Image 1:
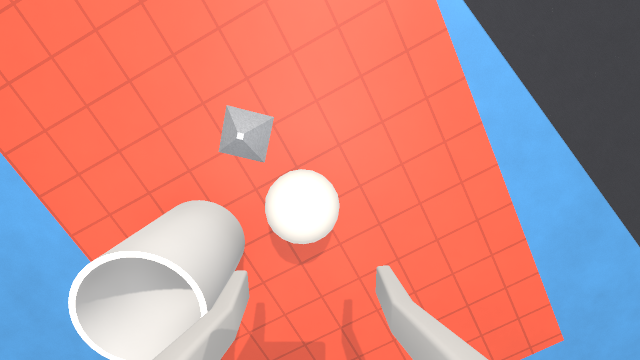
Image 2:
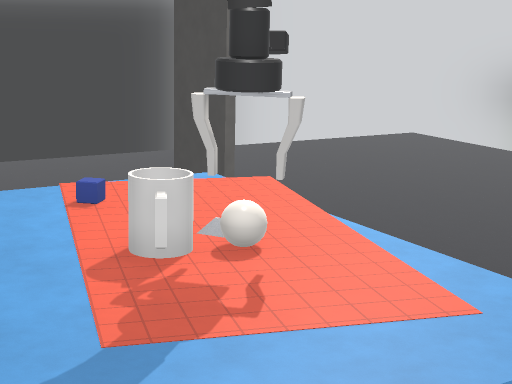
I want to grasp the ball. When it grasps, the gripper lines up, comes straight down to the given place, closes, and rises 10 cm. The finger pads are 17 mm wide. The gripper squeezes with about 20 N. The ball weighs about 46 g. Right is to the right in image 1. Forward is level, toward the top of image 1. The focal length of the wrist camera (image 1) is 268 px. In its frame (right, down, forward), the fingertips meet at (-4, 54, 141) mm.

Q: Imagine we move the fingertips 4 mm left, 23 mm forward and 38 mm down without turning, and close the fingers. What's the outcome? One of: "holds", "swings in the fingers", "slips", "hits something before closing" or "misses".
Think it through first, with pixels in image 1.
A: Open fingertips: (252, 216) and (356, 213)
Their height above the table: 47 mm
Way in: clear.
The fingers overlap it by 6 mm from their tips.
They meet a corner or a slope.
That's too steep for friction to hold.
Answer: slips
